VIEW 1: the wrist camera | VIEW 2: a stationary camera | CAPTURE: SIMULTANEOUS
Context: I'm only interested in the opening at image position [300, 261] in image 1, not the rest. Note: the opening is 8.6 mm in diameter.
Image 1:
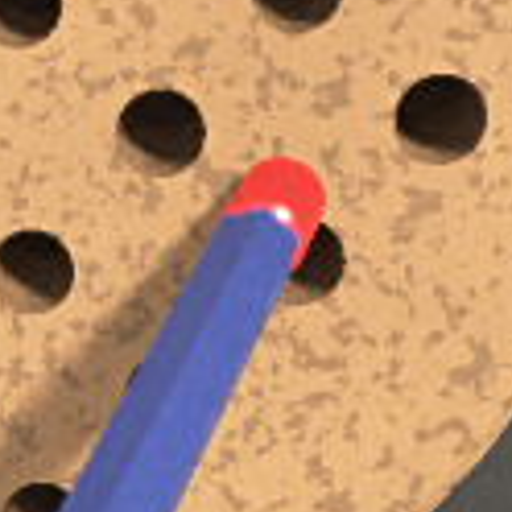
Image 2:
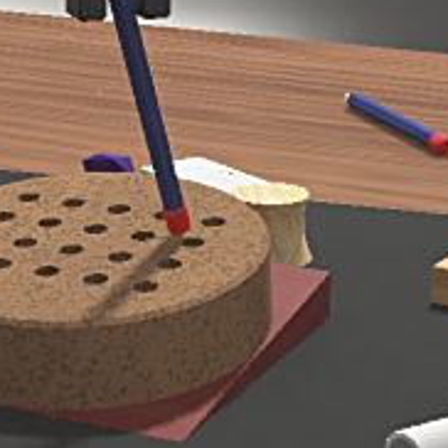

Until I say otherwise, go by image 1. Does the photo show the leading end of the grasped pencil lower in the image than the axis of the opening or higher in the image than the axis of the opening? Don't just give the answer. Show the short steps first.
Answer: Leading end at (284, 192), opening at (300, 261)
Gap along the axis ≈ 2.5 mm
Pushed straight in, it lands at (283, 187)
Its miss has a component of 73.6 px toward the top of the picture
Scale that way ≈ 10.35 px/mm
Offset = 73.6 / 10.35 = 7.1 mm
So: Higher
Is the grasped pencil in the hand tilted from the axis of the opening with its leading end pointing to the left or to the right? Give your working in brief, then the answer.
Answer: Leading end at (284, 192)
50 mm back along its center line: (142, 465)
If it were straight, that would be at (305, 324)
The difference has a component of 153.4 px to the left
At about 13.4 px/mm, that's 153.4 / 13.4 = 11.4 mm
Its back end leans asin(11.4 / 50) = 13° that way, so its leading end points to the right
So: Right
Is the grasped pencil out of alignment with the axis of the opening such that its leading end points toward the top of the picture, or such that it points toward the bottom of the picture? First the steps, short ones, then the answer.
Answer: Leading end at (284, 192)
50 mm back along its center line: (142, 465)
If it were straight, that would be at (305, 324)
The difference has a component of 158.7 px toward the bottom of the picture
At about 12.75 px/mm, that's 158.7 / 12.75 = 12.4 mm
Its back end leans asin(12.4 / 50) = 14° that way, so its leading end points toward the top of the picture
So: Up
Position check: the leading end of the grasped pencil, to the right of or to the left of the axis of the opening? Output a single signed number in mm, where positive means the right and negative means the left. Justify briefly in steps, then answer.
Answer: Leading end at (284, 192), opening at (300, 261)
Gap along the axis ≈ 2.5 mm
Pushed straight in, it lands at (283, 187)
Its miss has a component of 21.2 px to the left
Scale that way ≈ 10.64 px/mm
Offset = 21.2 / 10.64 = 2.0 mm
So: -2.0
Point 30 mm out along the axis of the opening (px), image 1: (313, 341)
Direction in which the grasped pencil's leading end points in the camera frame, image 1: [0.37, -0.53, 0.76]
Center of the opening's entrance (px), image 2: (191, 242)
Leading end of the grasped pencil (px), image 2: (180, 229)
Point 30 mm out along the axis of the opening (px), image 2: (188, 160)
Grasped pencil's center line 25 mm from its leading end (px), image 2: (165, 174)
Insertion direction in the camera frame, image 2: [0.09, 0.90, 0.43]
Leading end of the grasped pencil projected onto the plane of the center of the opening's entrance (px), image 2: (180, 235)
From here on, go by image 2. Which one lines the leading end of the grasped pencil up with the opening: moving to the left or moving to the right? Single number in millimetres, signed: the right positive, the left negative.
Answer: +3.8
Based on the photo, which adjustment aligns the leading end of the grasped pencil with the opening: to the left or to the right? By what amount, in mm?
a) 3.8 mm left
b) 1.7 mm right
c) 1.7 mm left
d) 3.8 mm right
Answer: d
